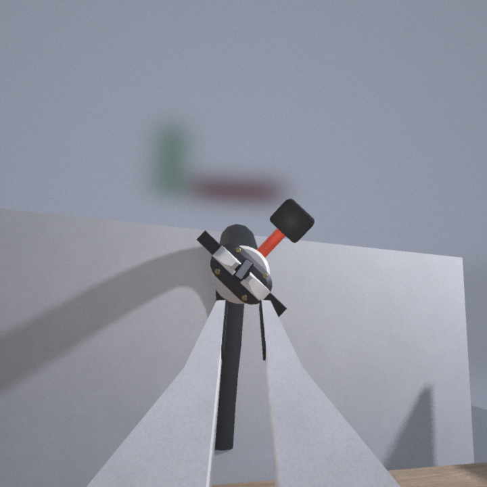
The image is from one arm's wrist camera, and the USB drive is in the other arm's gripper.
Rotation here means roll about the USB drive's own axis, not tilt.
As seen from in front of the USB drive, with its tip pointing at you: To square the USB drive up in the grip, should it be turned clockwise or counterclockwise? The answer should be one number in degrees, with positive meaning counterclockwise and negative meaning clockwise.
-8
